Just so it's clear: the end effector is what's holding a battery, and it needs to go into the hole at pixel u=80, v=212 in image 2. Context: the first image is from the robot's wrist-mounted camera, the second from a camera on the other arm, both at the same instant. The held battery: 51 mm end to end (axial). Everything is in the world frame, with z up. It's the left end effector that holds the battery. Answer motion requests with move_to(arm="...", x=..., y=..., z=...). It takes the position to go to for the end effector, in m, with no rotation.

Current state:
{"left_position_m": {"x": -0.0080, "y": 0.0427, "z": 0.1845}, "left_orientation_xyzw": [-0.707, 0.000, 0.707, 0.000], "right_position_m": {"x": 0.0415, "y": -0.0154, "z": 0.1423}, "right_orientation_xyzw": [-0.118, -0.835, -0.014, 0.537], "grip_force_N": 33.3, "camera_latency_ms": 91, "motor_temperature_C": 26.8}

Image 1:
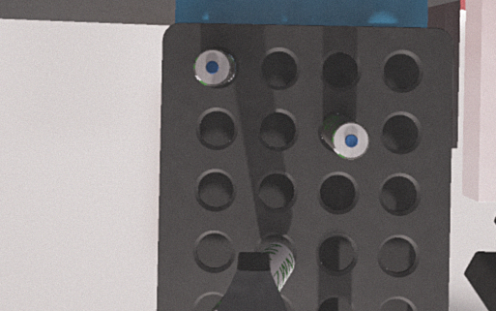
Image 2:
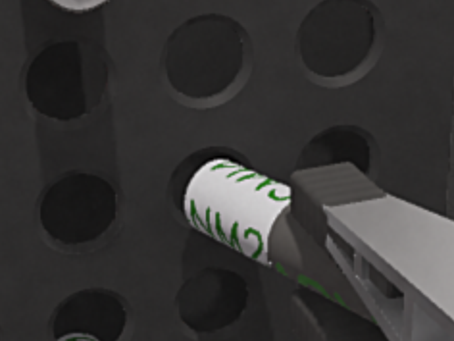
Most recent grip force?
33.3 N
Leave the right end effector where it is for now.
move_to(arm="right", x=0.0415, y=-0.0154, z=0.1423)
